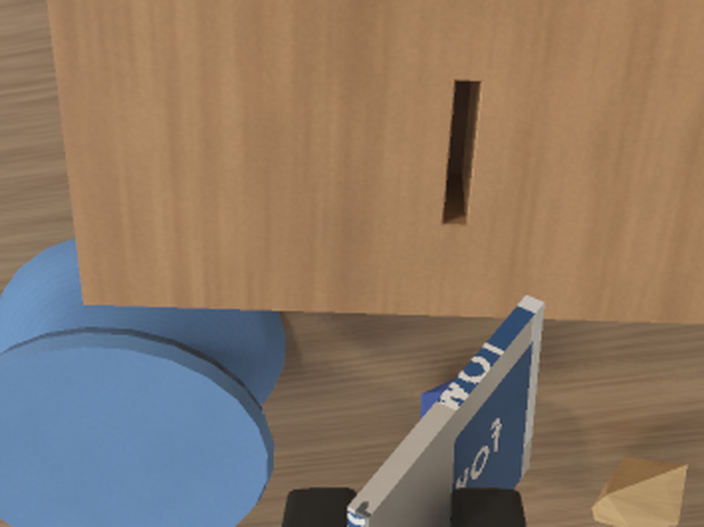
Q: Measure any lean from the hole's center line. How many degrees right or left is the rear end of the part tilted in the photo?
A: 33° left.

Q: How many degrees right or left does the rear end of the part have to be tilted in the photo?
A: 33° right.

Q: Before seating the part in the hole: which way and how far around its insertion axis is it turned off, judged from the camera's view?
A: counterclockwise 3°

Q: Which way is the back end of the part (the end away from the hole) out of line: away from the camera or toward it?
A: Toward it

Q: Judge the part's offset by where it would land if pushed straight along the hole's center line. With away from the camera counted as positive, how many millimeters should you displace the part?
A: 2.5 mm

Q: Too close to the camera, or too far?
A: Too close.

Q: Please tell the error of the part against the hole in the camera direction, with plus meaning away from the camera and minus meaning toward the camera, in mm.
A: -2.5 mm

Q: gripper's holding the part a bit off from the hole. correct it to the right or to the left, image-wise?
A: to the left
